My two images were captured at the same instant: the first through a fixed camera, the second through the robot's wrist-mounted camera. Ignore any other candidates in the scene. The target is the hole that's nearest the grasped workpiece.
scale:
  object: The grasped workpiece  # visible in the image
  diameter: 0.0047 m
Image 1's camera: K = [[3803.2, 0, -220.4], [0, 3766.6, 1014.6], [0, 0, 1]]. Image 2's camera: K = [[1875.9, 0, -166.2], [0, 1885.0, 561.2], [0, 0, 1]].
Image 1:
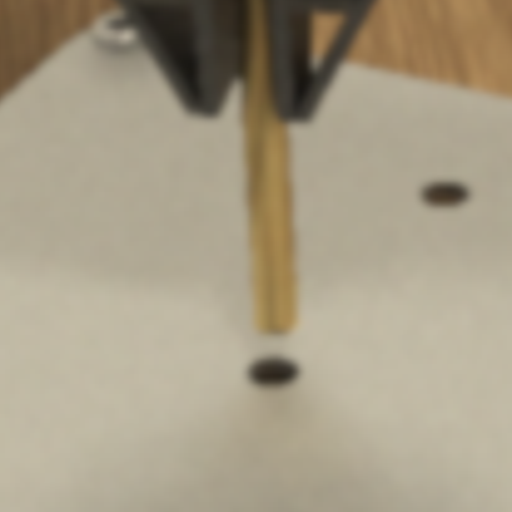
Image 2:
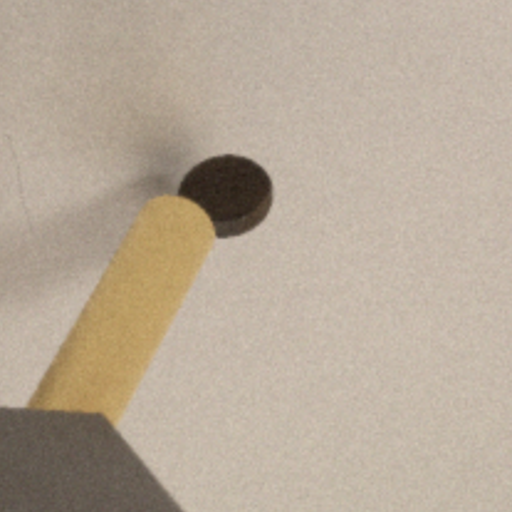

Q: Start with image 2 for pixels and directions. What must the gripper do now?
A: Swing the grasped workpiece's tail end 19.5° right and 3.6° toward the camera, pivoting on its leading end. Shift the grasped workpiece 2.7 mm right. Then guide it straight in.
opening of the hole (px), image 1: (272, 371)
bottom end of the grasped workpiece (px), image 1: (277, 331)
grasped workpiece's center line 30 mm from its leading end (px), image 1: (260, 42)
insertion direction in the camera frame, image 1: [0.10, 0.73, 0.67]
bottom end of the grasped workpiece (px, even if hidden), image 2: (178, 223)
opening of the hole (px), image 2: (225, 197)
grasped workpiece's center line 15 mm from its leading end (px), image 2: (88, 385)
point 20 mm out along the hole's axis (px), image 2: (238, 398)
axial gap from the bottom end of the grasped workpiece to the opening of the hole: 3.2 mm
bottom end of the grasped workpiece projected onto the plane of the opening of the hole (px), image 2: (177, 195)
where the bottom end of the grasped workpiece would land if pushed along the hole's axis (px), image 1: (277, 357)
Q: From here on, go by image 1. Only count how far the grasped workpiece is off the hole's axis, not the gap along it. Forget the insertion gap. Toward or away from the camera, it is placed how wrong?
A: Too far away from the camera
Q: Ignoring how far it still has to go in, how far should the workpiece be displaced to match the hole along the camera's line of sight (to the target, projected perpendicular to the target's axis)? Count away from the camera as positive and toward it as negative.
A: -2.7 mm
